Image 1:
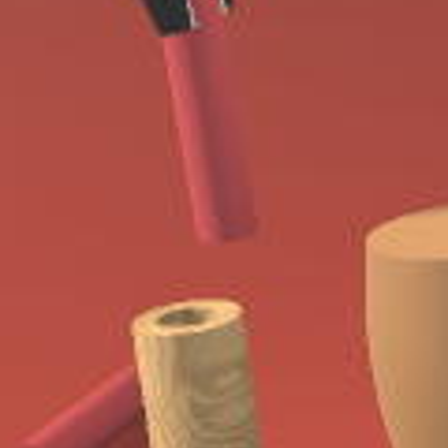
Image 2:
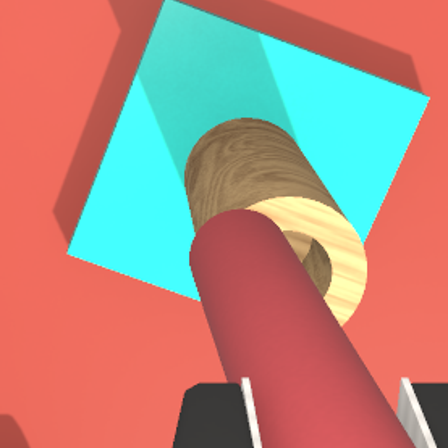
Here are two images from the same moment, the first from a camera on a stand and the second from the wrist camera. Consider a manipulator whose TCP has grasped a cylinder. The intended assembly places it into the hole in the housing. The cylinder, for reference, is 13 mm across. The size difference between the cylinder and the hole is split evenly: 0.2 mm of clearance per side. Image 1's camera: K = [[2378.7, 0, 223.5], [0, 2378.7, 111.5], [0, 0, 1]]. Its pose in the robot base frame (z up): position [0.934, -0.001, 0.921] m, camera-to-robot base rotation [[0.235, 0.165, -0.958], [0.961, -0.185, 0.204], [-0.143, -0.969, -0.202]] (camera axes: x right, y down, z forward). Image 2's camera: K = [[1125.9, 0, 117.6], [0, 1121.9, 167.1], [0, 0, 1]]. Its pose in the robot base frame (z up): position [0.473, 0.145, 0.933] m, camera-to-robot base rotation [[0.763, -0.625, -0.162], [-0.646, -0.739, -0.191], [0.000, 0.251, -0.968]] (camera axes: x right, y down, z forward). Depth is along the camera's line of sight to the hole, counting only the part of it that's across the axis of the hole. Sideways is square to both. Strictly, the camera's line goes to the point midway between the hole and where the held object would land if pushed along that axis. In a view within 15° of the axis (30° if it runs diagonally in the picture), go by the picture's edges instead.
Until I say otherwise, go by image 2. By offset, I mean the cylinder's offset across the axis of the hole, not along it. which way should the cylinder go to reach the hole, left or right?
right

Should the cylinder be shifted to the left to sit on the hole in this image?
No

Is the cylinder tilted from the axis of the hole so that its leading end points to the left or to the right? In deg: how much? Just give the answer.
Left, 3 degrees

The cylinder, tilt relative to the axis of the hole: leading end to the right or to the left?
Left

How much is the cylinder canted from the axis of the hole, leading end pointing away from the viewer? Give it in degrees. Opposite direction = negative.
-1

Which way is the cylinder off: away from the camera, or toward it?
toward

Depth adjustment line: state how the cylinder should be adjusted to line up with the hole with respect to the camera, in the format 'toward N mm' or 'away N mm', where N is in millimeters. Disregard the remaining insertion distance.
away 10.8 mm
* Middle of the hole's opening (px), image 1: [186, 317]
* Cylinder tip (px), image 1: [228, 233]
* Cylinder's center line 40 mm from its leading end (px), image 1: [196, 52]
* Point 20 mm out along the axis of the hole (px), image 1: [172, 226]
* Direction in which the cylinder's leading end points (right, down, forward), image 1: [0.17, 0.96, 0.24]
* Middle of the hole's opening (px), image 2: [286, 274]
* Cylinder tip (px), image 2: [238, 256]
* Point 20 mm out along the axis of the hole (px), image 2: [308, 327]
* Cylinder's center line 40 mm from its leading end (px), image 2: [302, 392]
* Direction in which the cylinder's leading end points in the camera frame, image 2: [-0.05, -0.25, 0.97]
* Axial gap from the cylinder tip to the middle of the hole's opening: 15.8 mm
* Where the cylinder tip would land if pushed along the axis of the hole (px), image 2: [227, 220]
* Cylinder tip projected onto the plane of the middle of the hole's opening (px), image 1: [239, 304]
